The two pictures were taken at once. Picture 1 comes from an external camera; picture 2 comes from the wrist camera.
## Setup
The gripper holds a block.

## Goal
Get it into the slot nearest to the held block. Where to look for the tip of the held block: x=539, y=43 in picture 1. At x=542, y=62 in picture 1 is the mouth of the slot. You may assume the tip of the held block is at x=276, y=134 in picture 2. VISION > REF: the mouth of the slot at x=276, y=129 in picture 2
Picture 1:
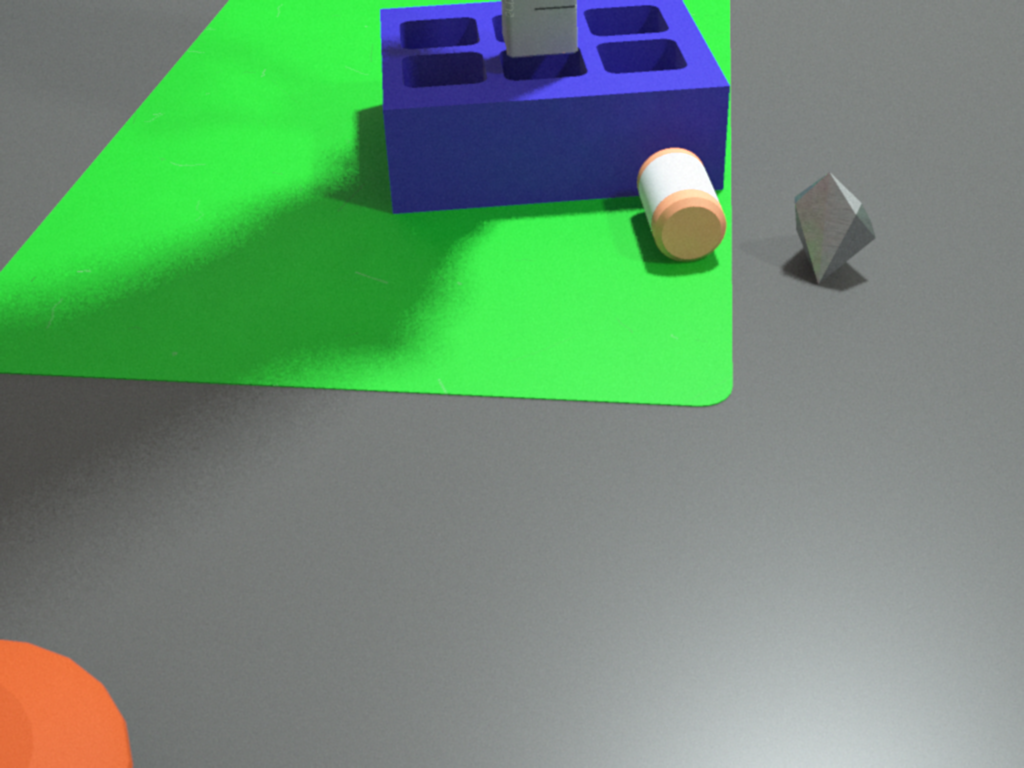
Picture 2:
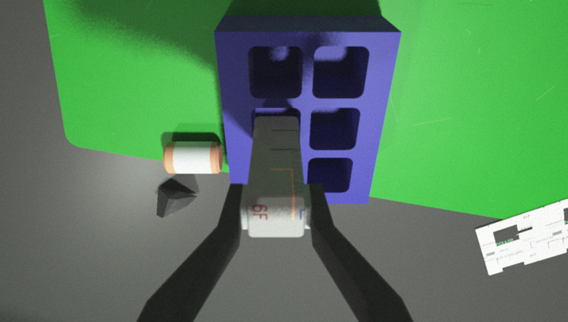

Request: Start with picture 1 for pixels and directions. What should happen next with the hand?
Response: It's lined up and straight, so guide it straight in.
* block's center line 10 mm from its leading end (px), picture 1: x=538, y=14
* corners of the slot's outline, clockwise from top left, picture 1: x=498, y=49, x=578, y=44, x=589, y=75, x=505, y=81
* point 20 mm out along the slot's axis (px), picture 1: x=541, y=4
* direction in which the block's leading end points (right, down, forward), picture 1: [0.04, 0.81, 0.58]
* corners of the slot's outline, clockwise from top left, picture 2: x=250, y=107, x=301, y=107, x=299, y=150, x=253, y=150
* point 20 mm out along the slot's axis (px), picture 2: x=276, y=148
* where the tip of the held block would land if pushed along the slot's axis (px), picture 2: x=276, y=128
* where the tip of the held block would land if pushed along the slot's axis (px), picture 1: x=539, y=62

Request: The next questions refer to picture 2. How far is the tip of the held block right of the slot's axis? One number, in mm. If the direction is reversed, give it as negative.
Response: +0.3
